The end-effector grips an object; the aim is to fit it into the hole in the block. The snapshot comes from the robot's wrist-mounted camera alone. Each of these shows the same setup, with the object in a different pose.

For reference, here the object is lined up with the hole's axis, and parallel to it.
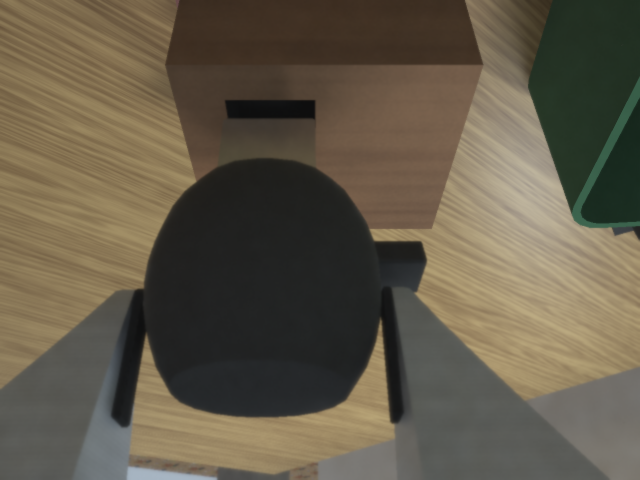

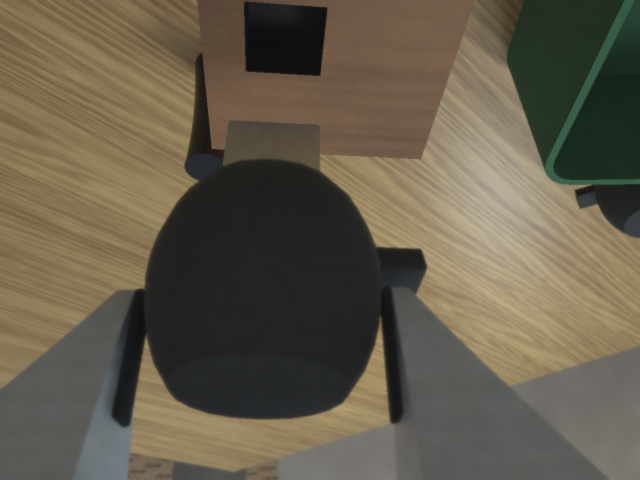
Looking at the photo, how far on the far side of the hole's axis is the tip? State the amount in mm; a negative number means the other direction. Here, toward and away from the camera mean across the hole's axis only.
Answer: +7.0
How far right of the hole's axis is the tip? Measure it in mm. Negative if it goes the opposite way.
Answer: -1.2
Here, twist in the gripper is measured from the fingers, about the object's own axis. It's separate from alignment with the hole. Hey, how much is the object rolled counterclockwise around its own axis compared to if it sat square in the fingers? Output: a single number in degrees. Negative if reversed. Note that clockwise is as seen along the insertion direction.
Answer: -4
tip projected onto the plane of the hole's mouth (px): (277, 68)

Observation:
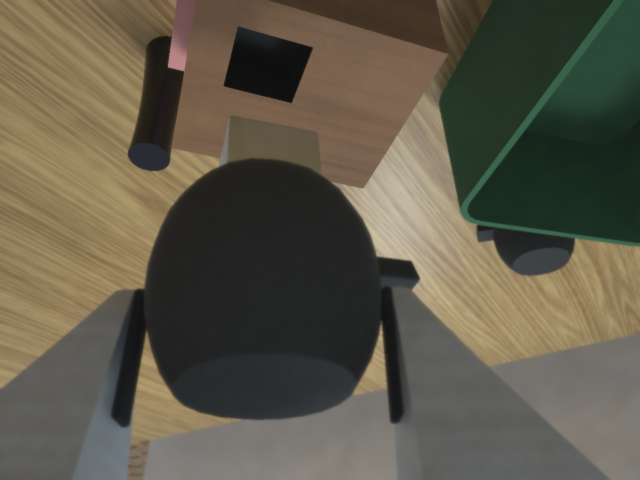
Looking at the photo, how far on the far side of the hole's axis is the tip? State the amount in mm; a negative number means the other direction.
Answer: -2.2
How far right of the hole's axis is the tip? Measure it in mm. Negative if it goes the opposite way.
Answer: +0.7
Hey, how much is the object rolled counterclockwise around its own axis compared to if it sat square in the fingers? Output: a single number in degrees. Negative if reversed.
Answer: -16
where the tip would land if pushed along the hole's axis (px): (270, 59)

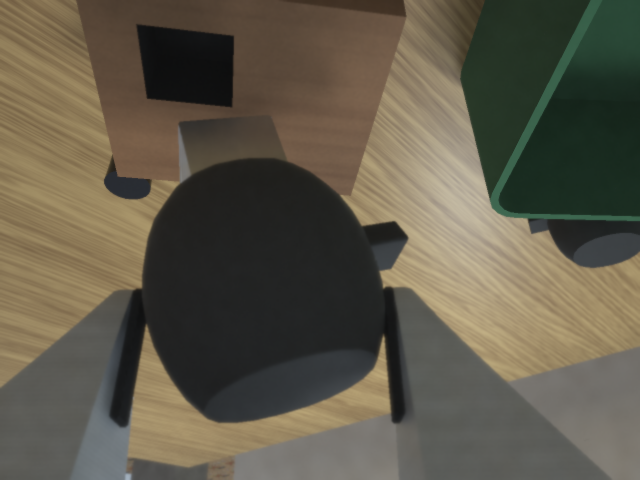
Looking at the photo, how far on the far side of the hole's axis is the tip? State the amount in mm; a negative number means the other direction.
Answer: +7.0
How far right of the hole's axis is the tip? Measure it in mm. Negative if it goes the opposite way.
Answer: +8.3
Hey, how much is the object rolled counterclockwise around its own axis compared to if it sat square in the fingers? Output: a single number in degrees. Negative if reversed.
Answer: -11
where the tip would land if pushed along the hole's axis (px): (227, 105)

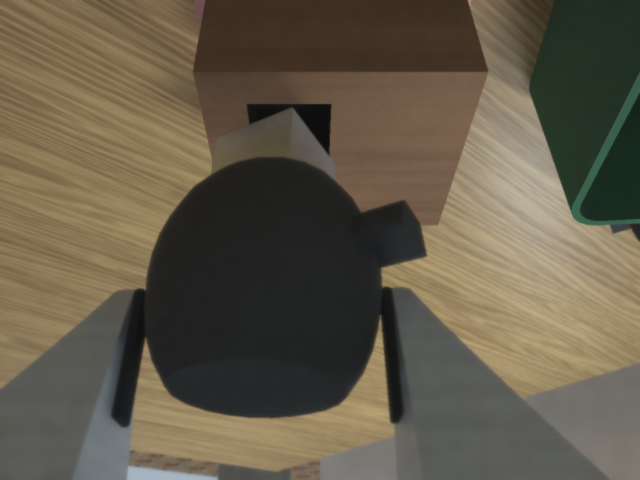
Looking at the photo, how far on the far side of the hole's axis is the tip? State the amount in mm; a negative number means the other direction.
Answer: -5.1
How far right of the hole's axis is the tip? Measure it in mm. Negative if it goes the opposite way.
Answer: -2.4
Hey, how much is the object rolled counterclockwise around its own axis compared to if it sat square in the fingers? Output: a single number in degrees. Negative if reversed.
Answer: +29
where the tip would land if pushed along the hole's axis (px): (279, 115)

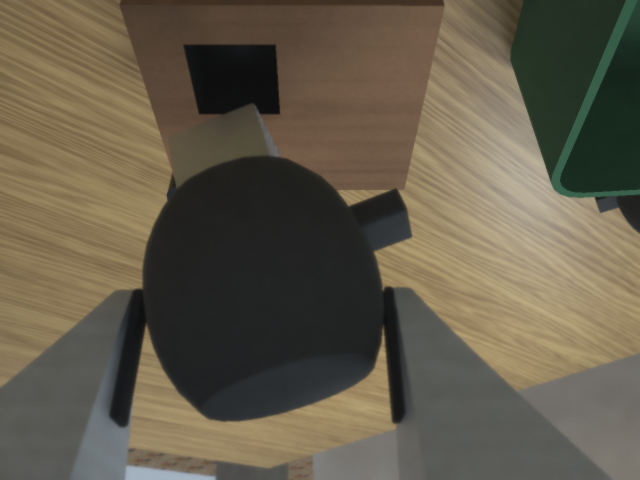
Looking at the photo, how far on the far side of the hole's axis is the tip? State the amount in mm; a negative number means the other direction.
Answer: +4.8
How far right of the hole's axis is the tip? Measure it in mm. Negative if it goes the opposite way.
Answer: -0.1
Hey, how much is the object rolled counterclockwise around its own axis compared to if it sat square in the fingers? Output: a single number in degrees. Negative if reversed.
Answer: +15
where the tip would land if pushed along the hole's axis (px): (232, 100)

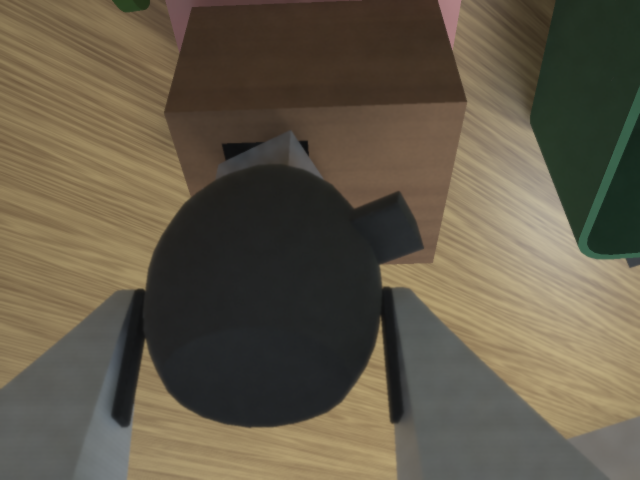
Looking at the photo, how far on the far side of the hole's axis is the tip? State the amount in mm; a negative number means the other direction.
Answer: -1.0
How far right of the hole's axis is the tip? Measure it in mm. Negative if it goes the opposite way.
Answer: +1.5
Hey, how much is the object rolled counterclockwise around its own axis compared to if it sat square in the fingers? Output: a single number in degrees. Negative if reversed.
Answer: +29
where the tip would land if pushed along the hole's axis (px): (276, 170)

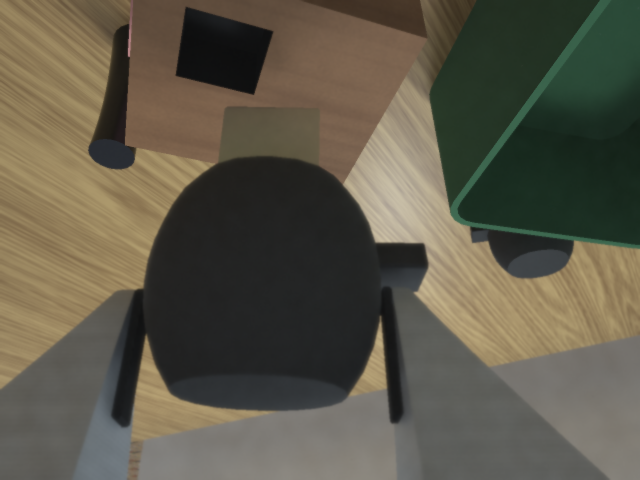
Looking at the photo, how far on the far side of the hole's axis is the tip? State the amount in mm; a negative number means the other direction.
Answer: +1.6
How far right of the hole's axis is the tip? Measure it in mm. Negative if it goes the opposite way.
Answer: +11.3
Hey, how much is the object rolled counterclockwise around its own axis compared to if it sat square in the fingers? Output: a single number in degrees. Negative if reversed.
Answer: 0
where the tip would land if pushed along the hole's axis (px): (278, 68)
